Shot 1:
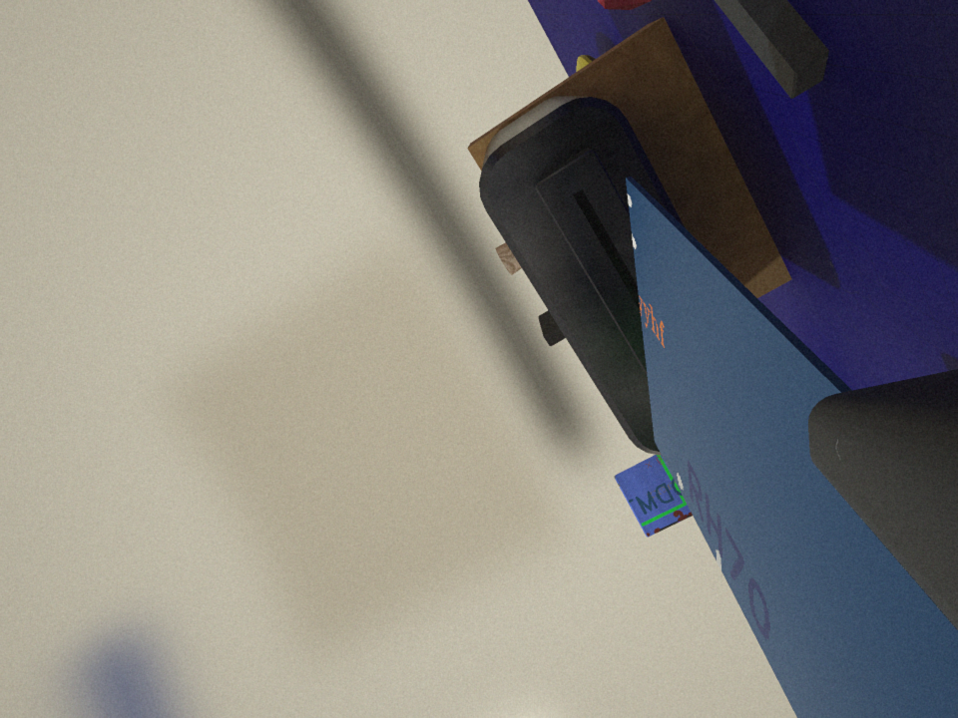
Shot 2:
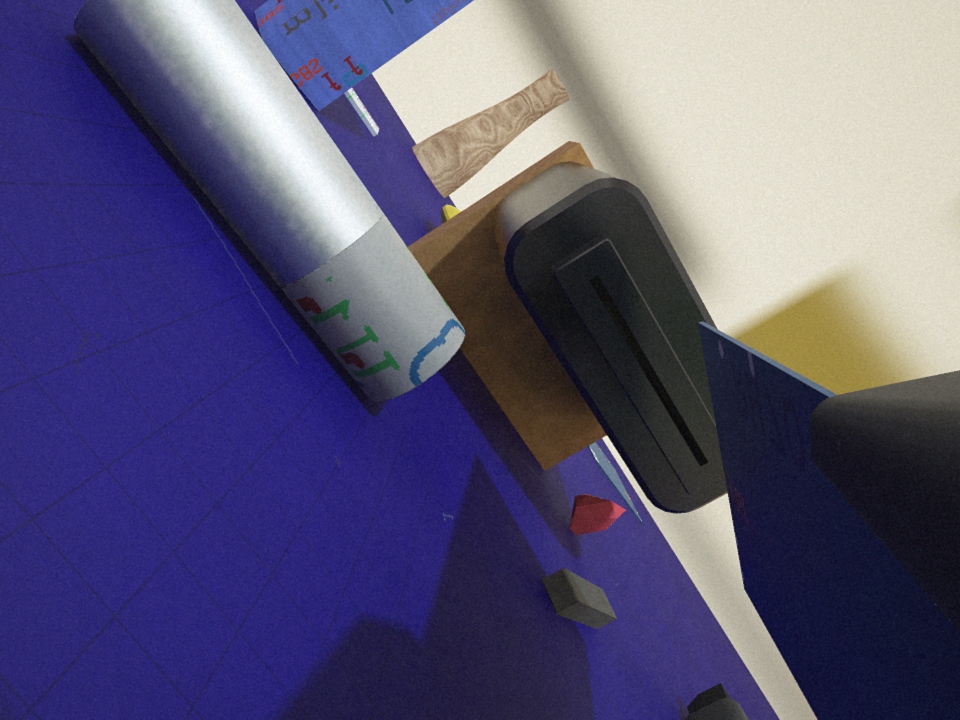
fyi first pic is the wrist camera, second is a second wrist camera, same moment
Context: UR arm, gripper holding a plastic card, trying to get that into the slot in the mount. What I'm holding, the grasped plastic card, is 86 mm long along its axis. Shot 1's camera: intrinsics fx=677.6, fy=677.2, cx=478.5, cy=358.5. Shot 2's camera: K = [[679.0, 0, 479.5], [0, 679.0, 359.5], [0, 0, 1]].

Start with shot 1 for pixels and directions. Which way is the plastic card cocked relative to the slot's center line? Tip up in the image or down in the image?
up
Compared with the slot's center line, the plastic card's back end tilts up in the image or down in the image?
down
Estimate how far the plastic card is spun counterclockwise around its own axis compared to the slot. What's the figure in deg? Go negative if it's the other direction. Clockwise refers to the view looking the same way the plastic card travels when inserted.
-20
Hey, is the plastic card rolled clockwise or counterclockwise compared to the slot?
clockwise
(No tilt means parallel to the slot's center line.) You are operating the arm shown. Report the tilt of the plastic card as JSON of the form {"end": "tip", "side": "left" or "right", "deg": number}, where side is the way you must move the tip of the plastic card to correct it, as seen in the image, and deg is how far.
{"end": "tip", "side": "right", "deg": 7}
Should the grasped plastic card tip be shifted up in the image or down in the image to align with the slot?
down
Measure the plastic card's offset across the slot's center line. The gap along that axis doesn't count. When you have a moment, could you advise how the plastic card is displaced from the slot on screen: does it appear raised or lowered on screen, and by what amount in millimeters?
Raised, 4.8 mm
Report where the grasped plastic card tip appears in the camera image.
x=643, y=323
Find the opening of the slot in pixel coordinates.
x=638, y=298
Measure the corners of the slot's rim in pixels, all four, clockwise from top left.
x=573, y=195, x=582, y=189, x=698, y=391, x=689, y=396
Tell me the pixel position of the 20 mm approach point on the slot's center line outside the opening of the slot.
x=658, y=327
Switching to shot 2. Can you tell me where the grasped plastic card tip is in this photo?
x=724, y=459
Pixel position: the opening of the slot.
x=651, y=376
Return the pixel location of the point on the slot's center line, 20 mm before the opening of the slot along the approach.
x=677, y=410
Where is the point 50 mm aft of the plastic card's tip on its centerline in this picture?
x=832, y=595
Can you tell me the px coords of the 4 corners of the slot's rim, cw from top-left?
x=589, y=281, x=598, y=275, x=708, y=461, x=700, y=466
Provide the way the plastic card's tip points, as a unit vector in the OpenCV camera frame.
[0.09, -0.18, 0.98]
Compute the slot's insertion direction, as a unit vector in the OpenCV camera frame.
[-0.03, -0.33, 0.94]
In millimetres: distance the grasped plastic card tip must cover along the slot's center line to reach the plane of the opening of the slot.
32.1 mm
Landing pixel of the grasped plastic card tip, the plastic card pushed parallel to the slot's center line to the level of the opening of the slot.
x=674, y=394
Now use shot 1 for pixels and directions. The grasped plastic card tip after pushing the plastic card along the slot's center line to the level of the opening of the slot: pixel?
x=615, y=277
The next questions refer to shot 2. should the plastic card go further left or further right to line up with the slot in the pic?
further left
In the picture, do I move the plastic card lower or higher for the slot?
Move it higher in the picture.
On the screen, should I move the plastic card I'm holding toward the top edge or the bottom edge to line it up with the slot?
top
